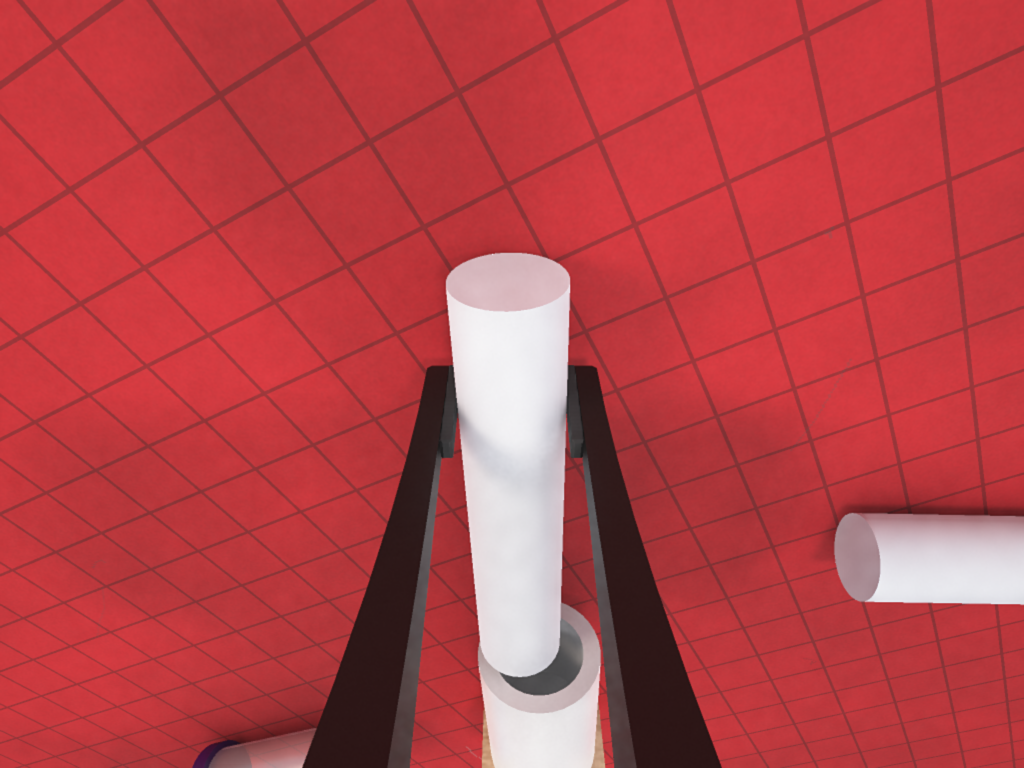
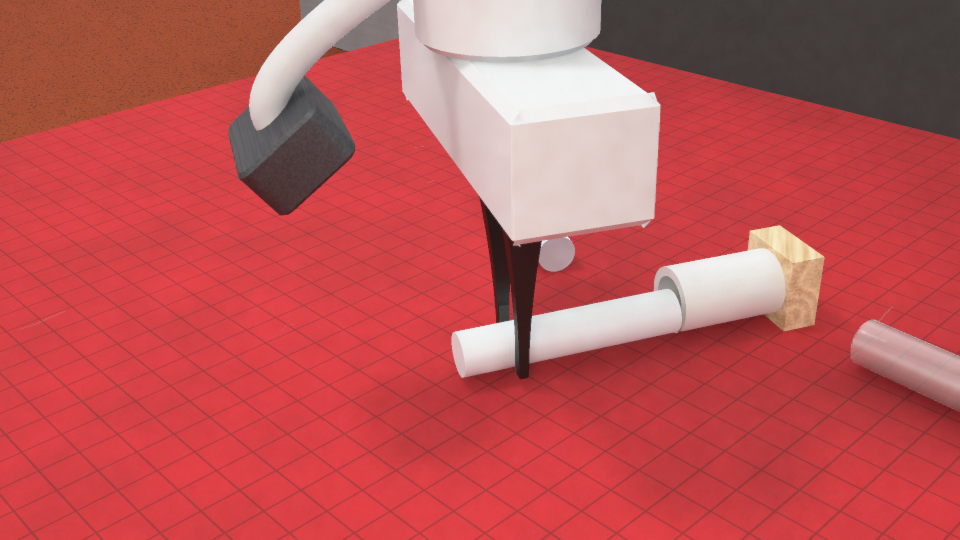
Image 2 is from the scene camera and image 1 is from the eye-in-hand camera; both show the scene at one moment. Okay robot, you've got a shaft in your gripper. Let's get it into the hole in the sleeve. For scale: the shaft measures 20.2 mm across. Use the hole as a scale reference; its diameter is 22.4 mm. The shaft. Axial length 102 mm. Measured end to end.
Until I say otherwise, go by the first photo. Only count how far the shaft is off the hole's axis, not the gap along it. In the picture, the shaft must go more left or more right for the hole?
More right

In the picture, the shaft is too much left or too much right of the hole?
Too much left

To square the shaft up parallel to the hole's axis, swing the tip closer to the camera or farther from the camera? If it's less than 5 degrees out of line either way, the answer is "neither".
neither

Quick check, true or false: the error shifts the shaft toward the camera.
False

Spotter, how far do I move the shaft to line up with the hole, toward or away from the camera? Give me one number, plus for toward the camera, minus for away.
+3.0 mm

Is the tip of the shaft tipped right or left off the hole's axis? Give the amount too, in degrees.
Left, 1 degree
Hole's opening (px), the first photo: [539, 651]
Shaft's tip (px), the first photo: [520, 639]
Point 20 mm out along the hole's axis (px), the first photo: [537, 605]
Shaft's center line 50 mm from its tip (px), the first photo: [515, 502]
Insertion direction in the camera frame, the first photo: [0.05, 0.79, 0.61]
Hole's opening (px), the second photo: [669, 299]
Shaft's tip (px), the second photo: [671, 310]
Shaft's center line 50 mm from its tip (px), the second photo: [570, 331]
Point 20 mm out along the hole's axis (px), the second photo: [630, 307]
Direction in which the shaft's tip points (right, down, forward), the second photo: [0.95, -0.18, 0.25]
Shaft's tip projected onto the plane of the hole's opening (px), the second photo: [673, 309]
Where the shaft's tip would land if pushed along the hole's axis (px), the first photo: [520, 642]
